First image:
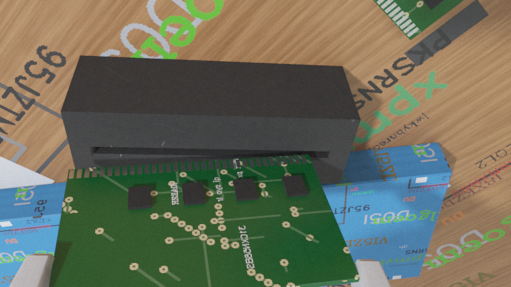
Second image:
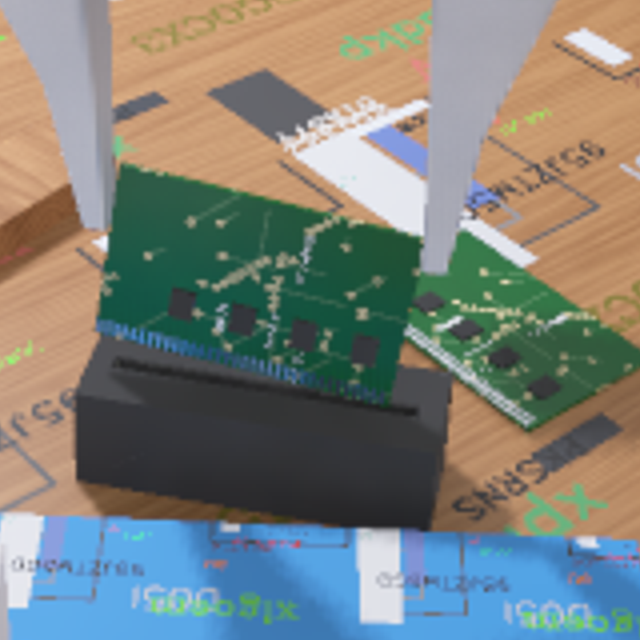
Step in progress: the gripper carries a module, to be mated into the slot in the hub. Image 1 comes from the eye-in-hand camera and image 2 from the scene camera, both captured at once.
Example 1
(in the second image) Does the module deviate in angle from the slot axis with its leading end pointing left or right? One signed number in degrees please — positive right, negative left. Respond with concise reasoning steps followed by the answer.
Leading end at (240, 367)
30 mm back along its center line: (261, 257)
If it were straight, that would be at (244, 261)
The difference has a component of 17.7 px right
At about 4.56 px/mm, that's 17.7 / 4.56 = 3.9 mm
Its tail end leans asin(3.9 / 30) = 7° that way, so its leading end points left
Answer: -7
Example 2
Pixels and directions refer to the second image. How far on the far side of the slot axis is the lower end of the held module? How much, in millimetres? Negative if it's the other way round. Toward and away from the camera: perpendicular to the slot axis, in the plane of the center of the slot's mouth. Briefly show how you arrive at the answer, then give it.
The second image: leading end at (240, 367), slot at (265, 386)
The first image: leading end at (194, 163), slot at (214, 153)
Let g be the gap along the axis, d the offset away from the second image's camera, and s the offset to the right in the second image
s ≈ -5.6 mm
In the second image it looks 3.9 mm out along the axis: 0.76 g + 0.65 d + 0.01 s = 3.9
In the first image it looks 2.7 mm out along the axis: 0.72 g - 0.69 d - 0.11 s = 2.7
Solving: g = 4.1 mm, d = 1.3 mm
Answer: 1.3
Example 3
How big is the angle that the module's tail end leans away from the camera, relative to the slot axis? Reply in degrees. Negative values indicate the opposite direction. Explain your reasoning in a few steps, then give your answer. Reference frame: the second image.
If it were straight, the module would be seen about 50° from end-on
It's seen about 55° from end-on
Its tail end leans 55 - 50 = 5° farther from the camera, so its leading end points closer to the camera
Answer: 5
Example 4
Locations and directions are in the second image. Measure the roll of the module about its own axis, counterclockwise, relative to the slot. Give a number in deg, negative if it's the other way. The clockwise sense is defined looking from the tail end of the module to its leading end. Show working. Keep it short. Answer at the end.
Across its leading end, its midline runs from (100, 331) to (383, 404)
Matched to the slot, that would run from (100, 331) to (383, 404)
So it's rolled about 0°
Answer: 0
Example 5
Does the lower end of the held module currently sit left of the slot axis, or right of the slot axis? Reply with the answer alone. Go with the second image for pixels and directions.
left
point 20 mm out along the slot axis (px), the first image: (214, 207)
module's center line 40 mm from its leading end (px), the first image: (210, 279)
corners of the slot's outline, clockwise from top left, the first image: (92, 148), (329, 152), (327, 159), (93, 155)
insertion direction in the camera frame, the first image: [-0.07, -0.70, 0.71]
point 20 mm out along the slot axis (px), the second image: (267, 316)
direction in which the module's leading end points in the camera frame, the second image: [-0.17, 0.88, 0.44]
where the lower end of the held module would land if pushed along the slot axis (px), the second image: (240, 381)
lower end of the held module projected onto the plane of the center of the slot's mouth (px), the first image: (194, 153)
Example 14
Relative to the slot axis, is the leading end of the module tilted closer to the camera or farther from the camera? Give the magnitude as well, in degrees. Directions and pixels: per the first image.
farther, 6°
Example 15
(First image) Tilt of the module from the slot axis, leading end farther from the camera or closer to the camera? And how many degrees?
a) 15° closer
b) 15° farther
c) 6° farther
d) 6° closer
c
